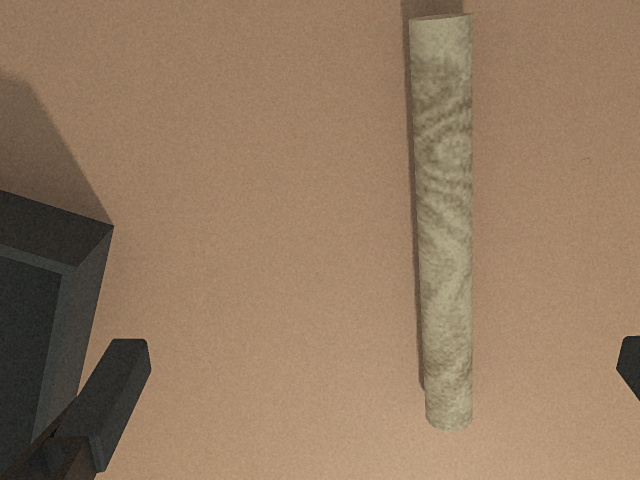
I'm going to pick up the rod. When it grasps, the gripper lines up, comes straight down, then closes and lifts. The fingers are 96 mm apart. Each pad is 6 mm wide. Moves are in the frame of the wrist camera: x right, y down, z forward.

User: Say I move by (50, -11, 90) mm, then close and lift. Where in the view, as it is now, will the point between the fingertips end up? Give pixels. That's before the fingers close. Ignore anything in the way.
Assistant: (492, 274)

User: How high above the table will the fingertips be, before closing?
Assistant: 7 mm

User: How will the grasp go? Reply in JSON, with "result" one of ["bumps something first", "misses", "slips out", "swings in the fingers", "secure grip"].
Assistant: {"result": "secure grip"}
